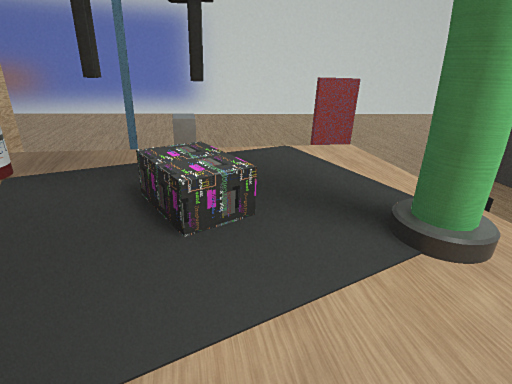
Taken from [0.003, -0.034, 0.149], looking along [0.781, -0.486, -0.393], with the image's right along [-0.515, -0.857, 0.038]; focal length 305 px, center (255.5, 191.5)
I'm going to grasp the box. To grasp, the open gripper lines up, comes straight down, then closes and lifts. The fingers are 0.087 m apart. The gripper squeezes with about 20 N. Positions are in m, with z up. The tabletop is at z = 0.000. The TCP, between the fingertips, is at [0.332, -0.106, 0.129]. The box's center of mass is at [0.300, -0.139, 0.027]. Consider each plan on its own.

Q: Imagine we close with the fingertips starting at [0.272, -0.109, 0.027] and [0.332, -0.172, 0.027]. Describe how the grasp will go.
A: A finger hits the box on the way in.

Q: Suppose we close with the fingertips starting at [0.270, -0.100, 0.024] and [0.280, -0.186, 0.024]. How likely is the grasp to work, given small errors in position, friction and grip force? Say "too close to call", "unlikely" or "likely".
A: likely
